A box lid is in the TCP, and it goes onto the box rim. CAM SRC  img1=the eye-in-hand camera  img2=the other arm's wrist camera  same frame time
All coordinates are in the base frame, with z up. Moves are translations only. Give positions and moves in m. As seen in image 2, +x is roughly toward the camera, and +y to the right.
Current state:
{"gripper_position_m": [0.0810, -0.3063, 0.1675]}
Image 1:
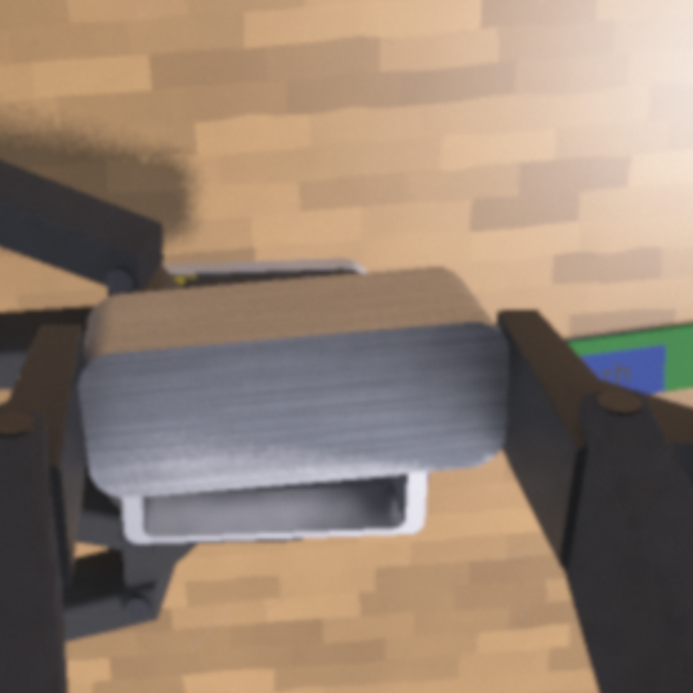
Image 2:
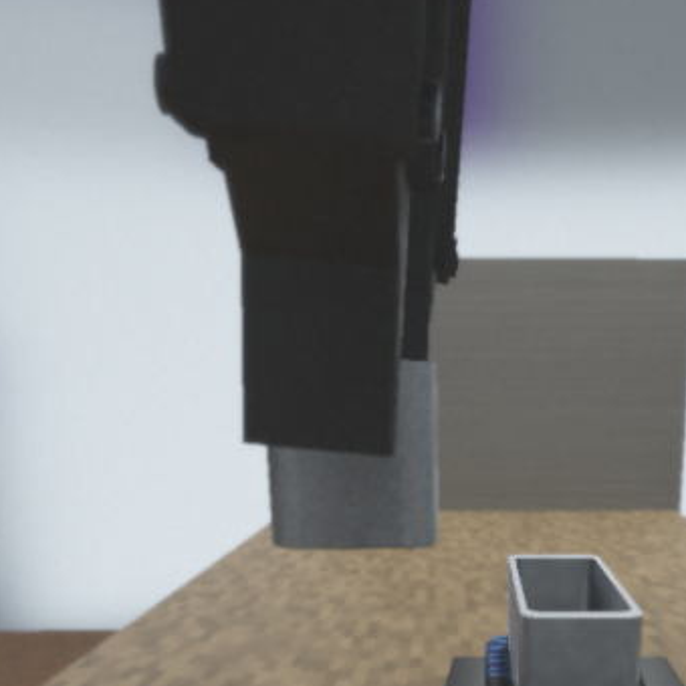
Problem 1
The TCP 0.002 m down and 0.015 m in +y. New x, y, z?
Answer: [0.0810, -0.2913, 0.1655]
